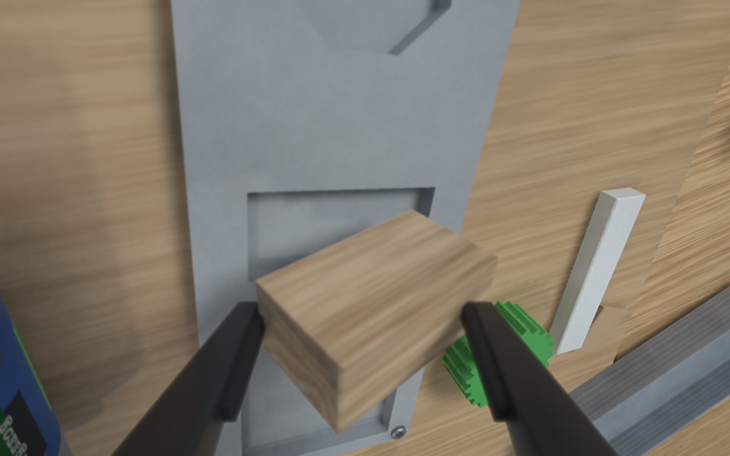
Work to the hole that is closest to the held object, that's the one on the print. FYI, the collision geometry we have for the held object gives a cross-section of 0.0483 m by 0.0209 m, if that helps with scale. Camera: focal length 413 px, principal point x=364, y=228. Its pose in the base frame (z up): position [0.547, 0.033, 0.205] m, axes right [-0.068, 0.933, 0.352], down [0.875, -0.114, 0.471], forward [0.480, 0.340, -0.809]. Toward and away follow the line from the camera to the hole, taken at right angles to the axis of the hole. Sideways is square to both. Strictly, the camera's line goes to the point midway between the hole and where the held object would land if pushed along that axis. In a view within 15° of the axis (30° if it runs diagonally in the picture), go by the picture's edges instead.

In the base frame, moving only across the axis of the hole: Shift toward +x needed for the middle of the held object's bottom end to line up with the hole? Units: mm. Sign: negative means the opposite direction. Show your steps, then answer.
Move to the right ≈ 6.1 mm, along [-0.47, 0.88, 0.00]
Move away from the viewer ≈ 1.6 mm, along [0.88, 0.47, 0.00]
x: 6.1 × -0.47 + 1.6 × 0.88 = -1.5 mm
So: -1.5
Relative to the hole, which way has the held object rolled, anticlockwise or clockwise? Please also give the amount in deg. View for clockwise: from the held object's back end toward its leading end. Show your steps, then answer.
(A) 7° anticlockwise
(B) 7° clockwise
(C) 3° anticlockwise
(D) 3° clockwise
Across its leading end, its midline runs from x=260, y=313 to x=404, y=239
Matched to the hole, that would run from x=260, y=304 to x=403, y=247
So it's rolled about 7° anticlockwise
So: A
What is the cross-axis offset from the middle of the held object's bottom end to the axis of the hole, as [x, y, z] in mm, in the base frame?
[-1.4, 6.1, 0.0]
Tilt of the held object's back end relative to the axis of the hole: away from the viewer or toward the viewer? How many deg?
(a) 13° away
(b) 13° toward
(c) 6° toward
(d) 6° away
a
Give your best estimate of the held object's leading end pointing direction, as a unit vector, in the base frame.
[-0.05, -0.37, -0.93]
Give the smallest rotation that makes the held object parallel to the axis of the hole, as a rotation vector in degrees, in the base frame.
[22, -3, 0]
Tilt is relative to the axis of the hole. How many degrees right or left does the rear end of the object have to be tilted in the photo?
18° left.
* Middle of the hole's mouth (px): x=344, y=233
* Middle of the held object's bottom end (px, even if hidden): x=341, y=271
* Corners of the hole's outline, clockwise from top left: x=247, y=192, x=435, y=186, x=418, y=264, x=247, y=282
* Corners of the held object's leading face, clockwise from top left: x=256, y=280, x=408, y=210, x=401, y=265, x=264, y=343
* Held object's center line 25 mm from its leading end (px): x=413, y=328
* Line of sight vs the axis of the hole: 35°
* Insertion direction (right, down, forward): [-0.35, -0.47, 0.81]
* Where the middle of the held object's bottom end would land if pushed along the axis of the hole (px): x=324, y=240
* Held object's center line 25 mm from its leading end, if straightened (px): x=378, y=338
